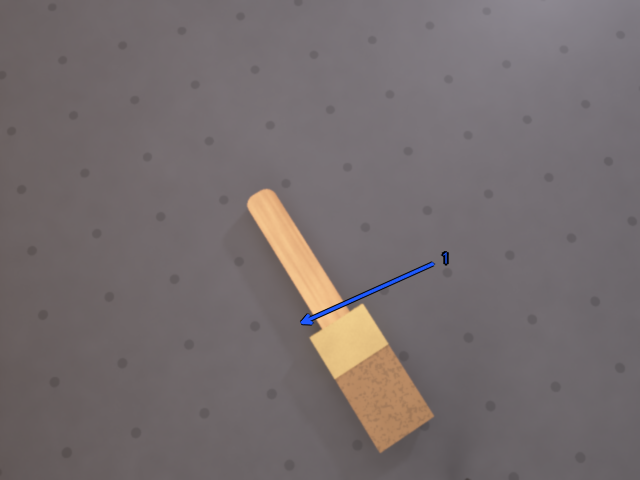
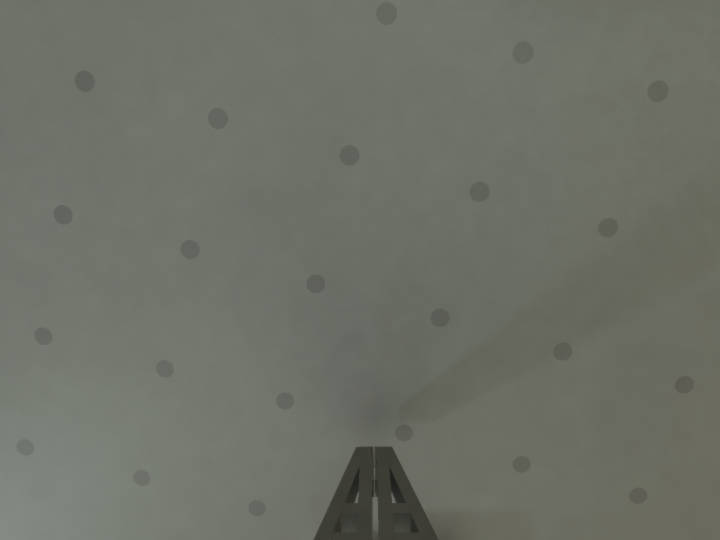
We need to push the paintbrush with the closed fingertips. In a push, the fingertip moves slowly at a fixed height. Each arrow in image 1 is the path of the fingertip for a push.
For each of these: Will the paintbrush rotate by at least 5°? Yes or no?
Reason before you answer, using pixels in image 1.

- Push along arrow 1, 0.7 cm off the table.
Center of mass: (338, 324)
Path: (432, 264) to (302, 322)
Looking along the push, its line passes 0.9 cm right of the center of mass.
Pushing on the right turns it counterclockwise.
Answer: Yes
